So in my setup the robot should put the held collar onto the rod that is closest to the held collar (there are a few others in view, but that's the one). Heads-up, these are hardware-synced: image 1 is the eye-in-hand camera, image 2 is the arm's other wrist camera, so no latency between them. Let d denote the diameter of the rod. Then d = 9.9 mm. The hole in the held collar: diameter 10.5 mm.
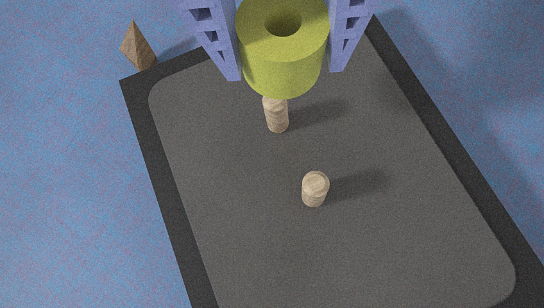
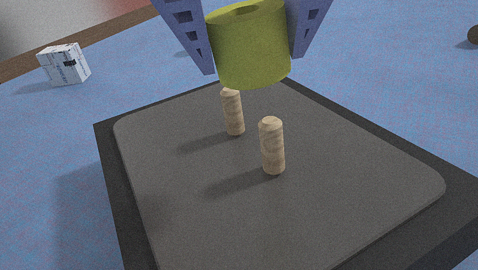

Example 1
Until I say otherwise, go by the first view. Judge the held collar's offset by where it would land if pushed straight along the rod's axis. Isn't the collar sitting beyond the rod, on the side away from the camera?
Yes

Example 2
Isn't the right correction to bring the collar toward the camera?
Yes

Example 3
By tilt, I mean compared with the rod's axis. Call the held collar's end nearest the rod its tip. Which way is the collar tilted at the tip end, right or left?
Left

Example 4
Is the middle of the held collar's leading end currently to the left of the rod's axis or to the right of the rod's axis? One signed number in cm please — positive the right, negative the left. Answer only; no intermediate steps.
+0.4
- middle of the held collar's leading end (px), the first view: [281, 64]
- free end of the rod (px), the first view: [274, 97]
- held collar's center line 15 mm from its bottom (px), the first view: [282, 36]
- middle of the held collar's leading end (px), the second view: [254, 72]
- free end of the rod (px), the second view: [269, 119]
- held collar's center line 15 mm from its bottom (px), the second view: [247, 31]
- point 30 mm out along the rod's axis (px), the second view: [262, 47]
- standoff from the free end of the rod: 2.2 cm
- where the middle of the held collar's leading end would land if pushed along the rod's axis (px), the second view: [260, 122]
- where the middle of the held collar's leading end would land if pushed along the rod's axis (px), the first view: [283, 94]
